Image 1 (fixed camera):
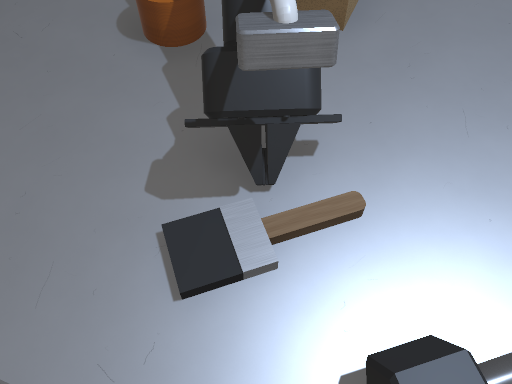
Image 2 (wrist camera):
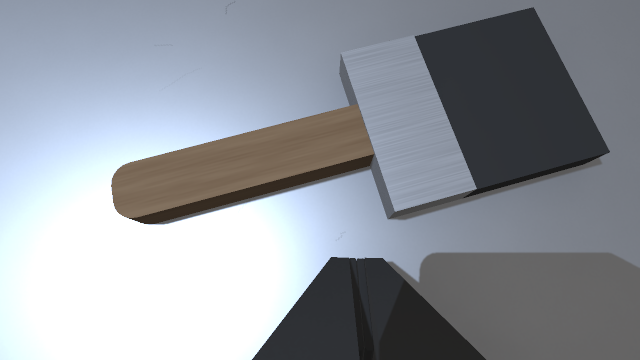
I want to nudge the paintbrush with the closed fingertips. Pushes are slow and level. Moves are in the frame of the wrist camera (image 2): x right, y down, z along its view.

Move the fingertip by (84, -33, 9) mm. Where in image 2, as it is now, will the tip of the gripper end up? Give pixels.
(607, 162)

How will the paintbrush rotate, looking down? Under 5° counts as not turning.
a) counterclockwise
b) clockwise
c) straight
c
